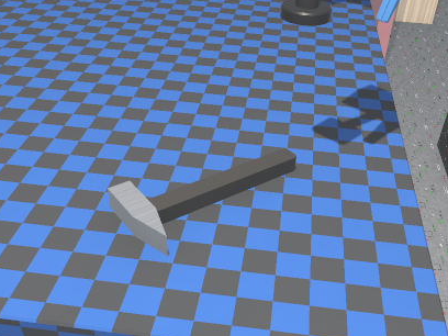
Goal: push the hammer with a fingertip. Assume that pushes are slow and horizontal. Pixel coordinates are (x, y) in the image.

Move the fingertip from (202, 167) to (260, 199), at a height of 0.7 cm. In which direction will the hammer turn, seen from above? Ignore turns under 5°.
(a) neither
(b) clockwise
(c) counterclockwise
b
